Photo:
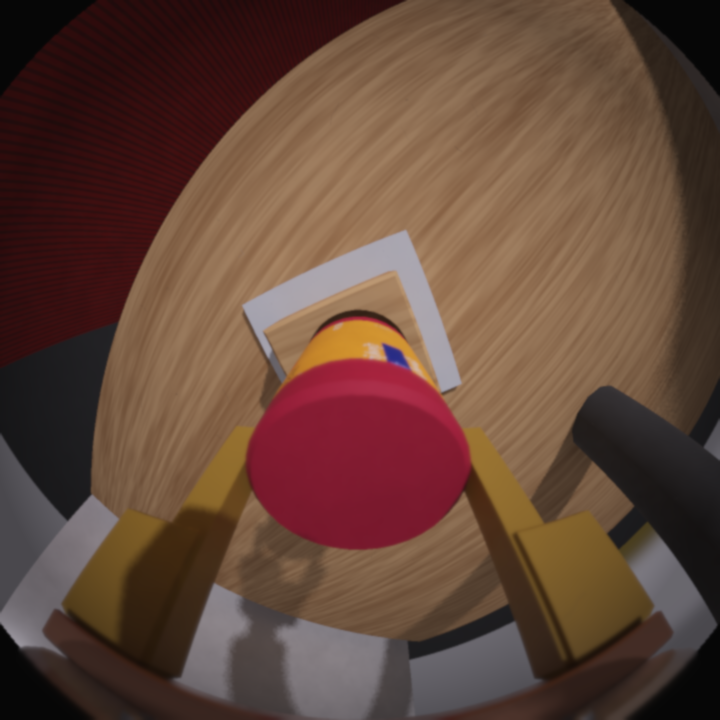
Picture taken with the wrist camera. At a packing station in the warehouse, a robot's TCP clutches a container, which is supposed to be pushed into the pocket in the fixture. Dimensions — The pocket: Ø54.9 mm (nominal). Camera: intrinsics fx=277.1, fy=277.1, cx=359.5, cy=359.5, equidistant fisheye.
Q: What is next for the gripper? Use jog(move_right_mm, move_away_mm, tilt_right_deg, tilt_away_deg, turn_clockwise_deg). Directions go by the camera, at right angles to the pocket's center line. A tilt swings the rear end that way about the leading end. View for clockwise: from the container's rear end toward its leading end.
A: jog(0.0, 0.0, 0, 0, 0)
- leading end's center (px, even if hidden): (358,372)
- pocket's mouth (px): (358,362)
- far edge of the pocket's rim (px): (358,408)
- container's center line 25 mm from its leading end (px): (358,395)
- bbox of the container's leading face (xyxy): [306, 320, 410, 418]
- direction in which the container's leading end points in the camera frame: [0.00, -0.31, 0.95]
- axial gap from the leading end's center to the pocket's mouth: 15.5 mm
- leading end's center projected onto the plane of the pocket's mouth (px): (358,362)
